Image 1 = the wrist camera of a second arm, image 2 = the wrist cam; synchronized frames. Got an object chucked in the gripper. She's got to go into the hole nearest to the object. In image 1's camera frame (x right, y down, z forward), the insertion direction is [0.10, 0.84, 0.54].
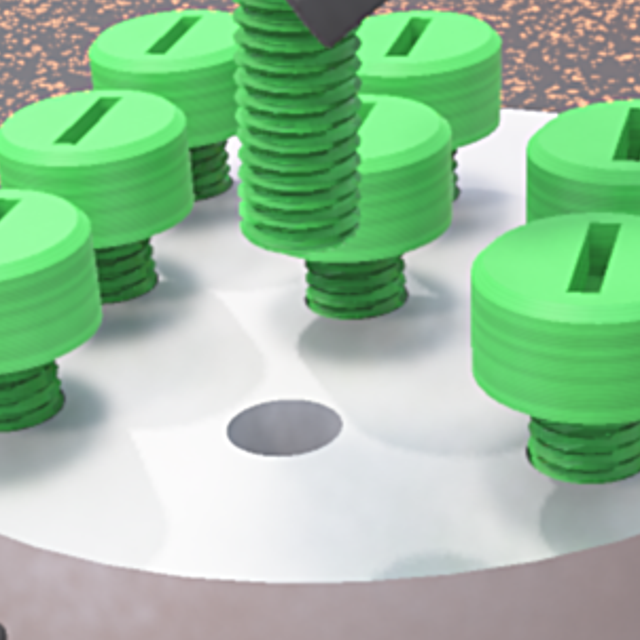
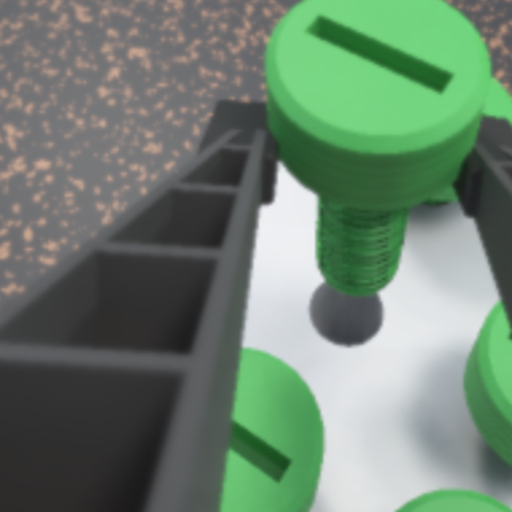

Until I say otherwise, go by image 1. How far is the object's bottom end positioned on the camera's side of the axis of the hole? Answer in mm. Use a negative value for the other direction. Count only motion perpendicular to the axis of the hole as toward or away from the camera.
-0.5
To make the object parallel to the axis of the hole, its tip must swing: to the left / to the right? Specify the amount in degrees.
Right, 3 degrees
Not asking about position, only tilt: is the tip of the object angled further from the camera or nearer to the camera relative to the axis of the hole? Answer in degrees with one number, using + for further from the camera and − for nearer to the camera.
2
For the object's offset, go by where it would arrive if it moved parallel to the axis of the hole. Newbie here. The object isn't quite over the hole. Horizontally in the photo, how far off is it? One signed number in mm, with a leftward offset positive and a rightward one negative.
-4.0 mm
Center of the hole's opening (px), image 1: (284, 427)
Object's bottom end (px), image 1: (300, 230)
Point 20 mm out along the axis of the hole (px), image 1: (274, 297)
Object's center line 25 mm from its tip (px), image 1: (297, 45)
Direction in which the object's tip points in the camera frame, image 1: [0.05, 0.82, 0.57]
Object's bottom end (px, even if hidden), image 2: (357, 259)
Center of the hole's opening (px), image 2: (346, 310)
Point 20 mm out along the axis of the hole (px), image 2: (354, 264)
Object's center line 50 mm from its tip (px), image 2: (373, 91)
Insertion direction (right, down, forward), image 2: [-0.04, 0.69, 0.72]
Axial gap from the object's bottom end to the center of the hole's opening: 29.2 mm
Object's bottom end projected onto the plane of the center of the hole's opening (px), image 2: (344, 327)
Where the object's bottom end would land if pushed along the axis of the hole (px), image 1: (312, 423)
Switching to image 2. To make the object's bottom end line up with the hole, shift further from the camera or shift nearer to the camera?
Further
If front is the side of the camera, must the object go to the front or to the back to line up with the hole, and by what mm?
To the back, 4.1 mm.
